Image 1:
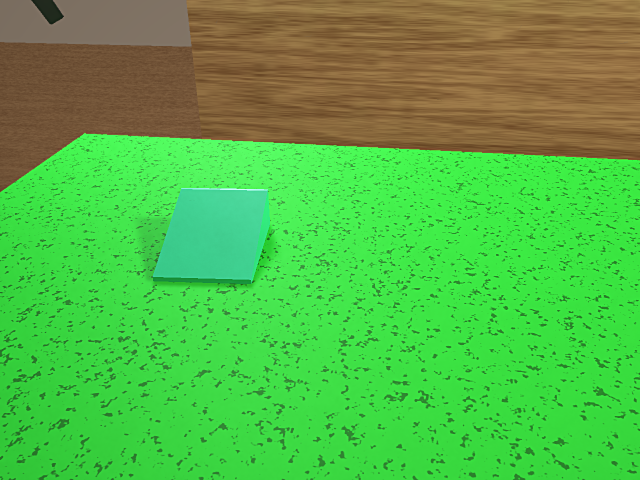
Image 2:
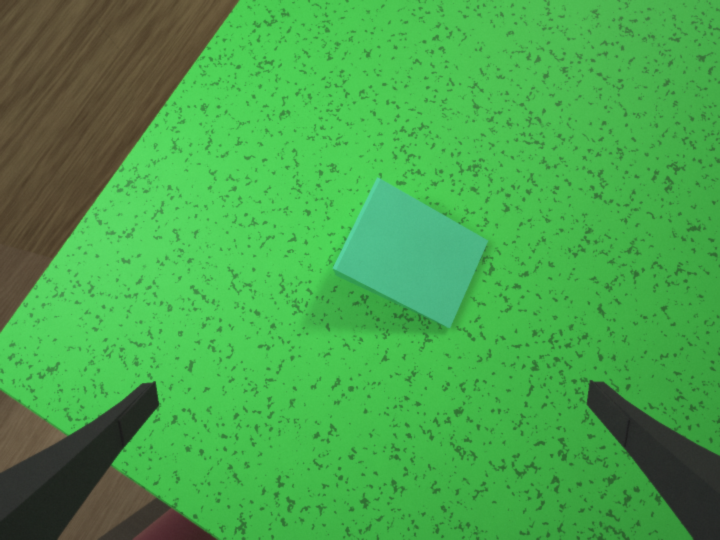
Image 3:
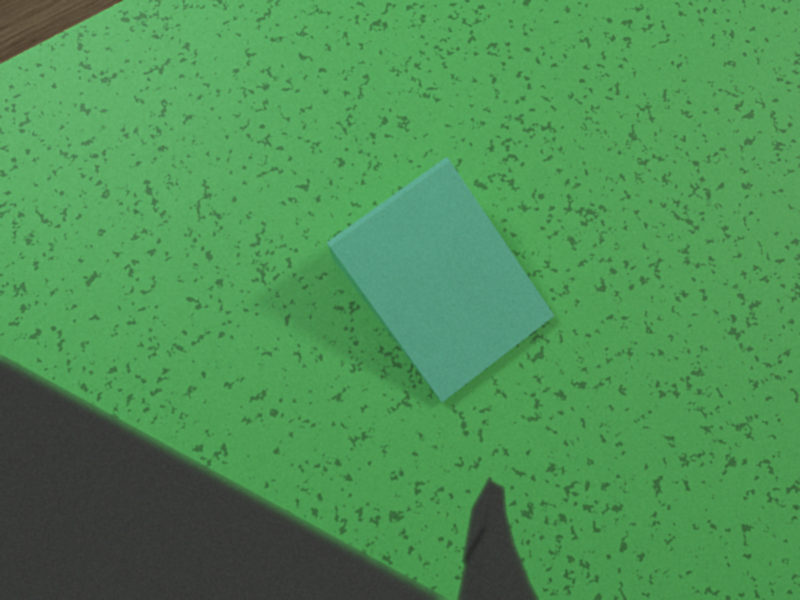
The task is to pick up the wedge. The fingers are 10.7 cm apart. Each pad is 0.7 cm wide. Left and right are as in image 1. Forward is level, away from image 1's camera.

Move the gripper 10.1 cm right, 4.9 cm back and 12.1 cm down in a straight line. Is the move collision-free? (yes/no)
yes
